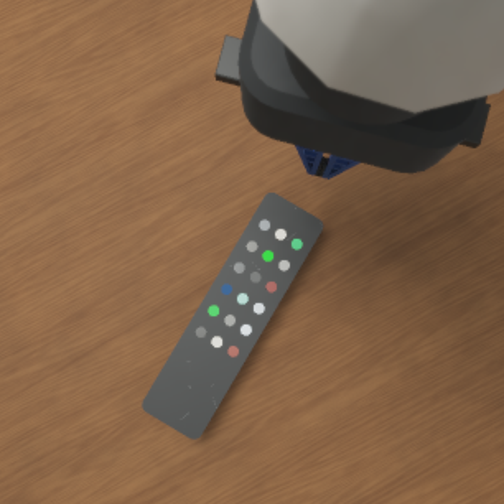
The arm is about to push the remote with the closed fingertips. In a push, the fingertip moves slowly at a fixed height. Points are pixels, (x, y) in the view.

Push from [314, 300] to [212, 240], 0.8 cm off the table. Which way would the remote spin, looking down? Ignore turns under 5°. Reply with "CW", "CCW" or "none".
CCW
